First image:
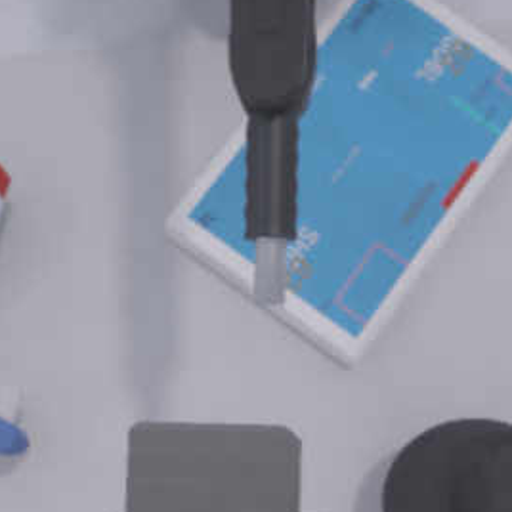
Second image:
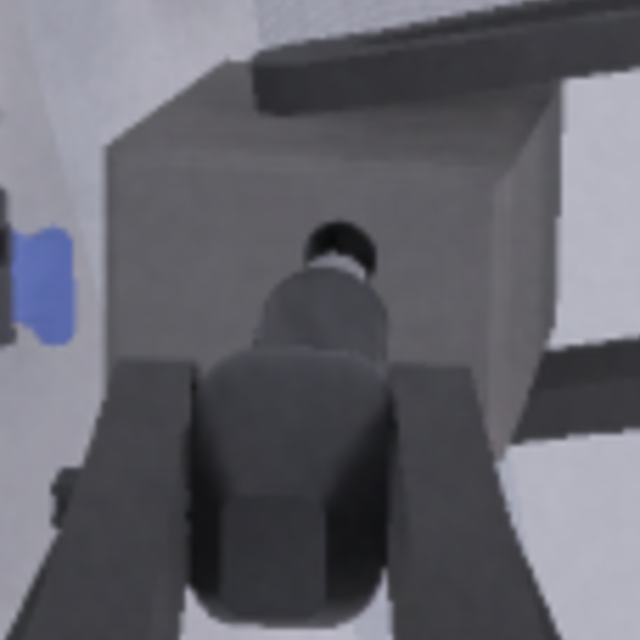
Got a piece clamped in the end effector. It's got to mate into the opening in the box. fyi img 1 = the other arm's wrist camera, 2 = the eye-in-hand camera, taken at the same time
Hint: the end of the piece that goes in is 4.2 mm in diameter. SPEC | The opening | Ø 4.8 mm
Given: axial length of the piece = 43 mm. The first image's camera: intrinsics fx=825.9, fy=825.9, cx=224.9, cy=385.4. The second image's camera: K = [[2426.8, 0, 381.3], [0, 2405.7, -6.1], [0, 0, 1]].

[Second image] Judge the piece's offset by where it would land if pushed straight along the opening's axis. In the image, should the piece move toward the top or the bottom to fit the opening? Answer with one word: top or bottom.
bottom

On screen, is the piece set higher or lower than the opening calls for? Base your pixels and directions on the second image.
higher

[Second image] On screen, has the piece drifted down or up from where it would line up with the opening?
Up

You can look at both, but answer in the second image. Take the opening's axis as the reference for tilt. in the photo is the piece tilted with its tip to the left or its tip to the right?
left

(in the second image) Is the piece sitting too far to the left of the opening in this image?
No

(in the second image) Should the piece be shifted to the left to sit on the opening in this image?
Yes

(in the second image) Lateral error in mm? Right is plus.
2.9 mm
